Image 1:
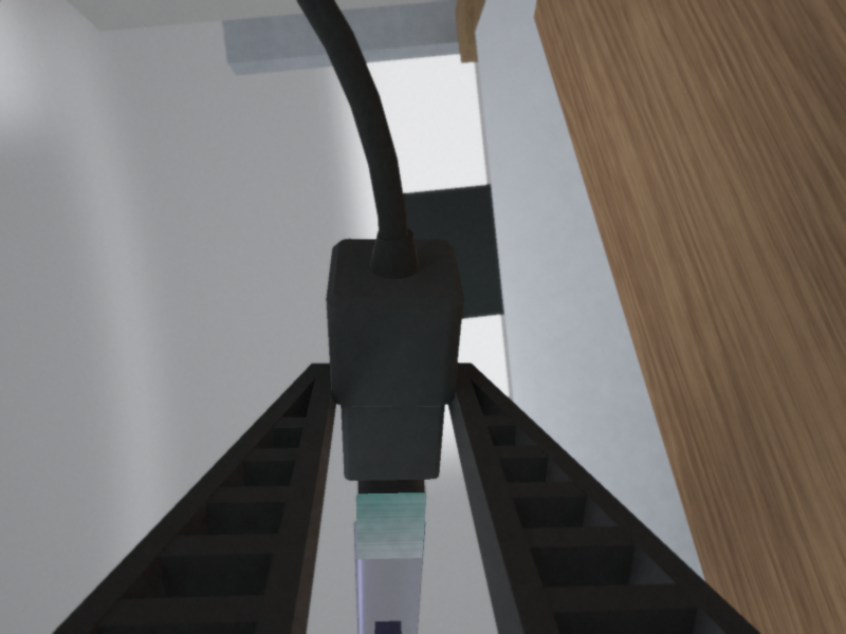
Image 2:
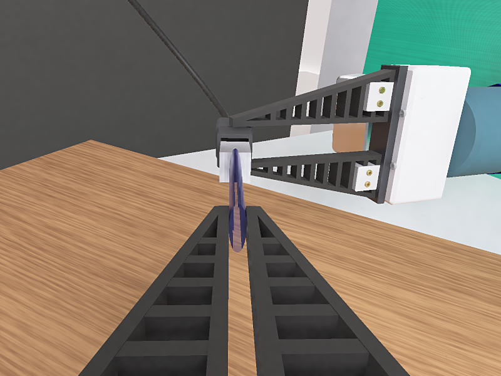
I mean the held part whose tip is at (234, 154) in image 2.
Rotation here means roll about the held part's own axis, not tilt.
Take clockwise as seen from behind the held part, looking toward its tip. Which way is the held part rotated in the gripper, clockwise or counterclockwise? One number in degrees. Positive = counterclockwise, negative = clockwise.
0

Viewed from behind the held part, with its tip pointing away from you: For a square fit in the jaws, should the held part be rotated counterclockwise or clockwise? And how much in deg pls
0°
